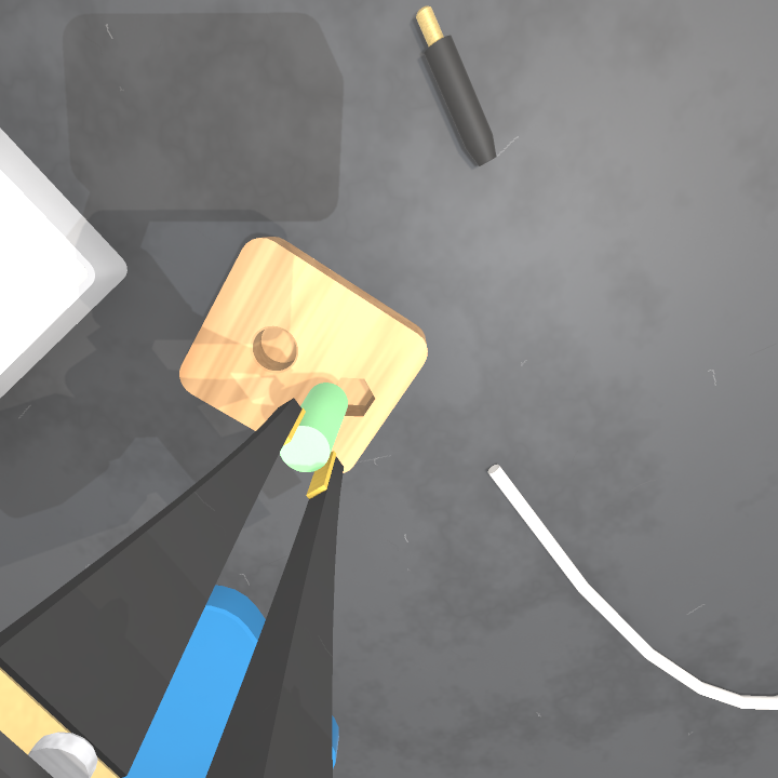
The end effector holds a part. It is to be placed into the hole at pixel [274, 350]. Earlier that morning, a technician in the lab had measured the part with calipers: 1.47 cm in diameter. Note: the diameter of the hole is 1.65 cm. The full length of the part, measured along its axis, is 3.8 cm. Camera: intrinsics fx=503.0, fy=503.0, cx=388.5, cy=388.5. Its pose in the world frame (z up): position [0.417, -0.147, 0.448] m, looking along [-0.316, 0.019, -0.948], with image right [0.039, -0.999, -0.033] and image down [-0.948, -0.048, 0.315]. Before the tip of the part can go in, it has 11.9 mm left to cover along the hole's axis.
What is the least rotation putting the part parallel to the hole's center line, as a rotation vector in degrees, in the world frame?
[2, 1, 0]

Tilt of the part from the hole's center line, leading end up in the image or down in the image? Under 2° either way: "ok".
ok

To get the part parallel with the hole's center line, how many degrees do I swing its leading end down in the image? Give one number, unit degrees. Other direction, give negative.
1.2

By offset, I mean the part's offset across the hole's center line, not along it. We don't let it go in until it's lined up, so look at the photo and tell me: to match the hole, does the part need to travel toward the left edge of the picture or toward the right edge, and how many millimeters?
Toward the left edge, 21 mm

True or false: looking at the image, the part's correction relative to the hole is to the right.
False

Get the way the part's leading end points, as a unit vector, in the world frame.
[0.02, -0.03, -1.00]

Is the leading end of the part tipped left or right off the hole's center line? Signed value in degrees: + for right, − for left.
1.6

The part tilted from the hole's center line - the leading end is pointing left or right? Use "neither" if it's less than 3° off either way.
neither

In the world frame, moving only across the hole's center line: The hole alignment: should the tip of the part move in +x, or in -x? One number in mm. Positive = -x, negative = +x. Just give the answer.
-15

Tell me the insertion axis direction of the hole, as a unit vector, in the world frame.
[0.00, 0.00, -1.00]

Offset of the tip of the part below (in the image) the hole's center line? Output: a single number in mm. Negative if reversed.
16

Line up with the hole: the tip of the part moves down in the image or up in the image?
Up
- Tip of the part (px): (327, 402)
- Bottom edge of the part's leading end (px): (328, 421)
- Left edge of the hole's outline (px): (252, 349)
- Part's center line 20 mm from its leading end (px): (316, 424)
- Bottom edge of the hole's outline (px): (275, 371)
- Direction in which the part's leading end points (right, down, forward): [0.06, -0.34, 0.94]
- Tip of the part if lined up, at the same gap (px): (265, 358)
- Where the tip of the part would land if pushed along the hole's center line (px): (332, 391)
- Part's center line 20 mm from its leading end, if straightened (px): (318, 423)
